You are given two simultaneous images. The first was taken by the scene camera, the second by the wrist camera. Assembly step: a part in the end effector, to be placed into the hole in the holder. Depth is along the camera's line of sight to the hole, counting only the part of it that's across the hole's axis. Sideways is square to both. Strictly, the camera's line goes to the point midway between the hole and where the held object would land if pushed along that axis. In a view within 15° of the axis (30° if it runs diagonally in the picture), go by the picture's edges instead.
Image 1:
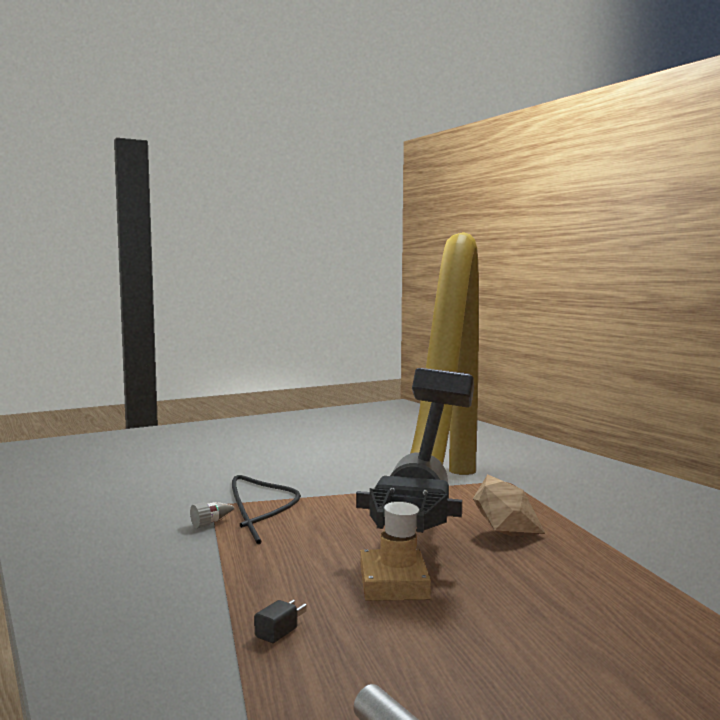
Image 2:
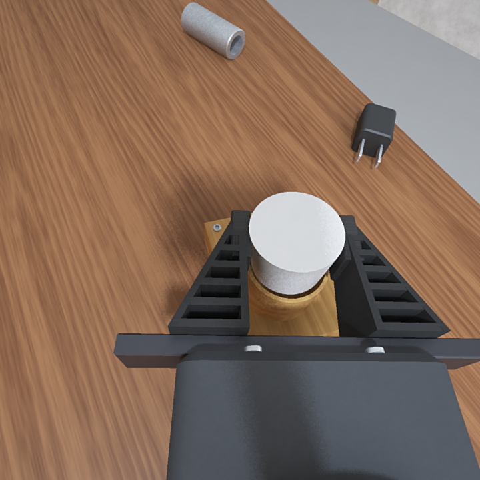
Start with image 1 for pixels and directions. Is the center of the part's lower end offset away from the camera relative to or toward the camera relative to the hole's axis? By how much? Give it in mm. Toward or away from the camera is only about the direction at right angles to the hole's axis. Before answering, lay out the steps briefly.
Image 1: lower end at (400, 531), hole at (398, 534)
Image 2: lower end at (287, 260), hole at (287, 261)
Let g be the gap along the axis, d the offset away from image 1's camera, and s the offset to the right in image 1
s ≈ 1.4 mm
In image 1 it looks 3.8 mm out along the axis: 0.93 g + 0.37 d = 3.8
In image 2 it looks 0.3 mm out along the axis: 0.49 g - 0.69 d - 0.53 s = 0.3
Solving: g = 3.7 mm, d = 1.1 mm
Answer: Away, 1.1 mm

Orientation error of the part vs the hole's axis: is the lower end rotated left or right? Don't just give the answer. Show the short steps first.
Lower end at (400, 531)
20 mm back along its center line: (401, 511)
If it were straight, that would be at (400, 511)
The difference has a component of 1.1 px right
At about 1.04 px/mm, that's 1.1 / 1.04 = 1.1 mm
Its back end leans asin(1.1 / 20) = 3° that way, so its lower end points left
Answer: Left
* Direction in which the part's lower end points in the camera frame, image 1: [-0.05, 0.98, 0.17]
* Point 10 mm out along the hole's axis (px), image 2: (293, 250)
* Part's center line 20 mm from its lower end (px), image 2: (295, 233)
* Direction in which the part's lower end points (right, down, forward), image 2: [-0.04, 0.53, 0.85]
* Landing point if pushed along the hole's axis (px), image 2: (285, 264)
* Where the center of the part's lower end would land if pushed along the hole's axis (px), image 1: (400, 534)
